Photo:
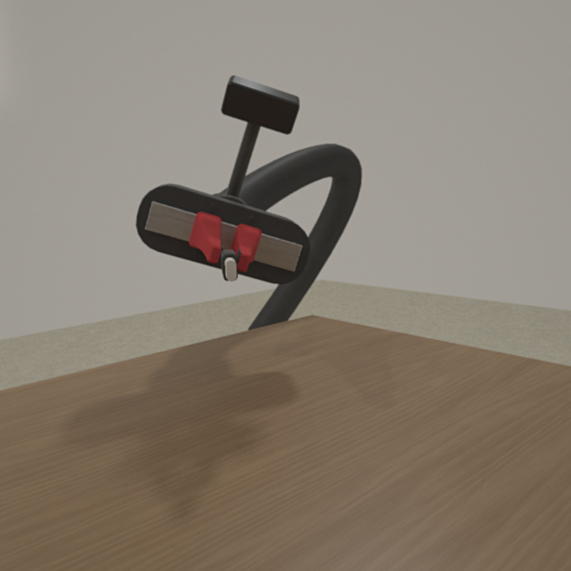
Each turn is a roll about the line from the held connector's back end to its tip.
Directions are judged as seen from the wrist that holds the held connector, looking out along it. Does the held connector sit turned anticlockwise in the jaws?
No

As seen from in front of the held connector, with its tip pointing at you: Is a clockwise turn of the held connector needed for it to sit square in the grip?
Yes
